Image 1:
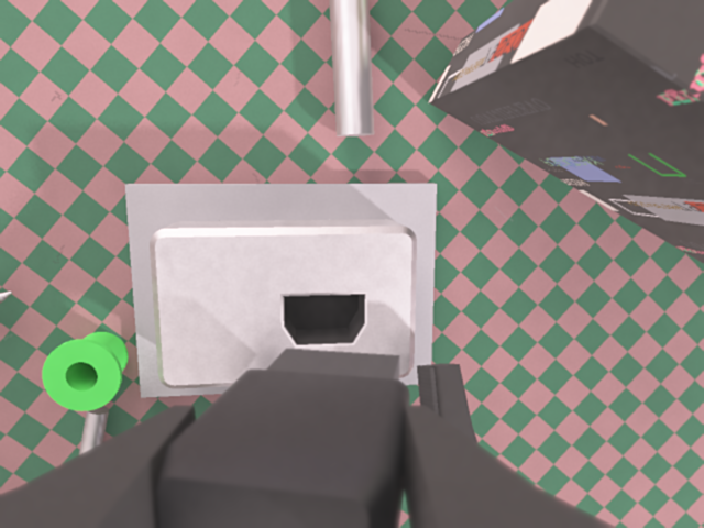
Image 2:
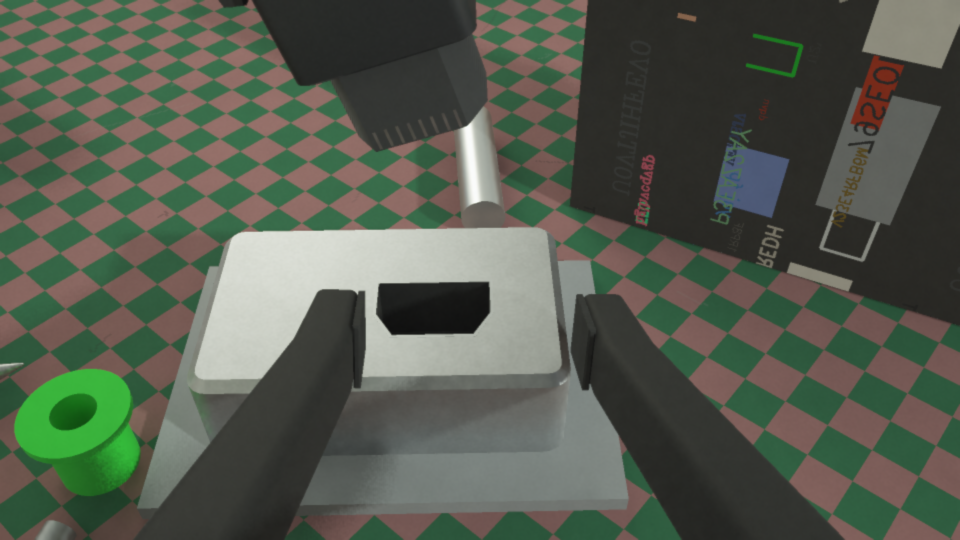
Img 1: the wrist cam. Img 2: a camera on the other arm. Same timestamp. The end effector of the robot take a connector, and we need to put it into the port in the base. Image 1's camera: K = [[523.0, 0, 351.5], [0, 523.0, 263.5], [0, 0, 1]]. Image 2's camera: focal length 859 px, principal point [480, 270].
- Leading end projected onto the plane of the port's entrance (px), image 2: [434, 307]
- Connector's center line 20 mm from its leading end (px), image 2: [379, 14]
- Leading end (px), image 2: [423, 115]
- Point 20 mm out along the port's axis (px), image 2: [429, 237]

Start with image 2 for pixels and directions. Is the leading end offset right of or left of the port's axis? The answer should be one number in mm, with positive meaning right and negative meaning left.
0
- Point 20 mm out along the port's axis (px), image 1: [330, 341]
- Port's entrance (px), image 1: [324, 319]
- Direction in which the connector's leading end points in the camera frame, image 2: [0.31, 0.68, 0.67]
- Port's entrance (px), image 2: [433, 307]
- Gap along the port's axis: 48 mm
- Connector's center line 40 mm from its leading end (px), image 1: [281, 505]
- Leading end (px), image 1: [342, 384]

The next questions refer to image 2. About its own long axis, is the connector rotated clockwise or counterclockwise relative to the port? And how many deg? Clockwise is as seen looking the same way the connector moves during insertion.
0 deg
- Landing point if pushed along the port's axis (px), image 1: [325, 319]

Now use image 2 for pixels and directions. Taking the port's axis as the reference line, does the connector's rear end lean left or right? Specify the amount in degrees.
Left, 18 deg

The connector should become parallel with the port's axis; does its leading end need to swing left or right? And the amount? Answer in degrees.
Left, 18 deg
